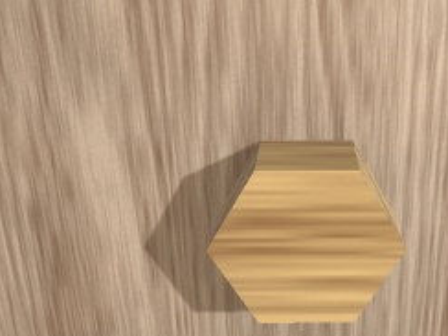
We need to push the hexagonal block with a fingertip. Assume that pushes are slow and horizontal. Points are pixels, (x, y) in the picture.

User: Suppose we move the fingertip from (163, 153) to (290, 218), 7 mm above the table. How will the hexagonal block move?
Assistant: It slides along with almost no turn.

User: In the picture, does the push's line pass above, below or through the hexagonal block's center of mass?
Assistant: Through it

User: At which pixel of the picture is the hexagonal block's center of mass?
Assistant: (306, 229)
